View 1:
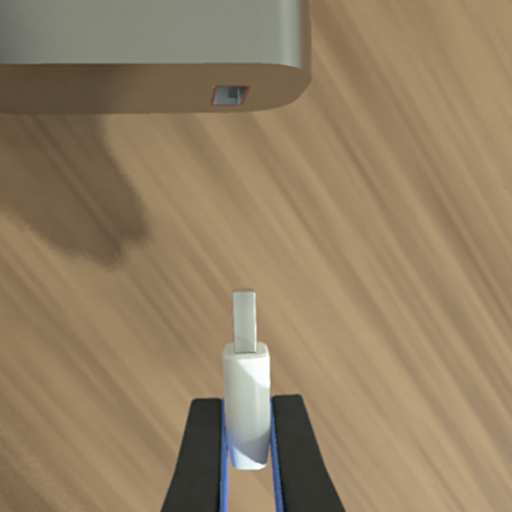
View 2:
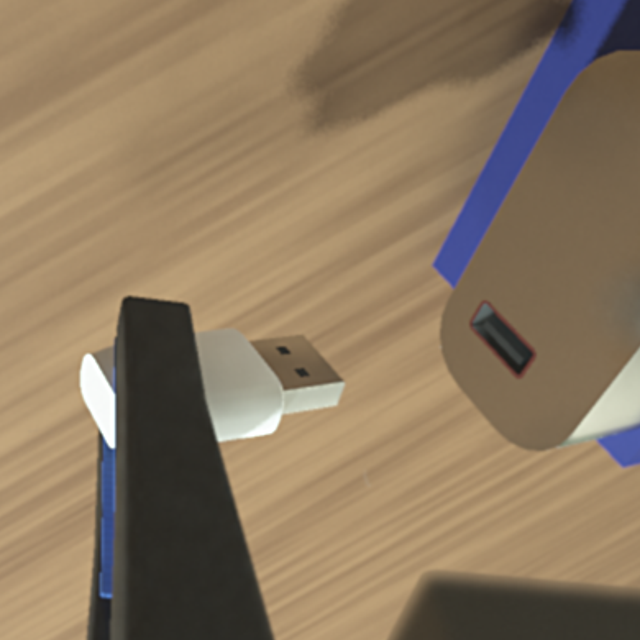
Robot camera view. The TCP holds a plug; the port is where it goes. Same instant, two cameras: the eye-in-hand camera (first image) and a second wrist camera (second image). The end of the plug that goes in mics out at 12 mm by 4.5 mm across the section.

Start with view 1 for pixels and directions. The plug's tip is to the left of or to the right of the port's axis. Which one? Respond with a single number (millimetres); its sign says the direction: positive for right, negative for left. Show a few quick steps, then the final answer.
Tip at (243, 289), port at (229, 95)
Gap along the axis ≈ 36.0 mm
Pushed straight in, it lands at (235, 96)
Its miss has a component of 5.8 px right
Scale that way ≈ 5.34 px/mm
Offset = 5.8 / 5.34 = 1.1 mm
So: +1.1
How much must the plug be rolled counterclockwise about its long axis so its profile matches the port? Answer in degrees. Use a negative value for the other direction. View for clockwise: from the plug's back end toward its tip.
-6
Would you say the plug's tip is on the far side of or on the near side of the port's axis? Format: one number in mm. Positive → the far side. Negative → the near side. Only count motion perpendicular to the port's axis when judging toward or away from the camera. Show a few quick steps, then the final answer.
View 1: tip at (243, 289), port at (229, 95)
View 2: tip at (320, 368), port at (501, 338)
Let g be the gap along the axis, d the offset away from view 1's camera, and s the offset to the right in view 1
s ≈ 1.1 mm
In view 1 it looks 35.2 mm out along the axis: 0.97 g + 0.24 d = 35.2
In view 2 it looks 0.4 mm across the axis (down is positive): -0.69 d + 0.72 s = 0.4
Solving: g = 36.1 mm, d = 0.6 mm
So: +0.6
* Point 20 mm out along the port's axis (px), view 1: (234, 207)
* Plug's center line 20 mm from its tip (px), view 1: (246, 385)
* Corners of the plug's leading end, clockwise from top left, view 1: (232, 288), (253, 287), (255, 291), (231, 292)
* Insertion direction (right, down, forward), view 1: [-0.04, -0.97, -0.22]
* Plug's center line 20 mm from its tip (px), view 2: (204, 385)
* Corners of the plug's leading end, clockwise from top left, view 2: (303, 333), (346, 382), (337, 405), (295, 356)
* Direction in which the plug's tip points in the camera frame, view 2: [0.90, -0.09, 0.42]
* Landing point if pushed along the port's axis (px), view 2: (496, 341)
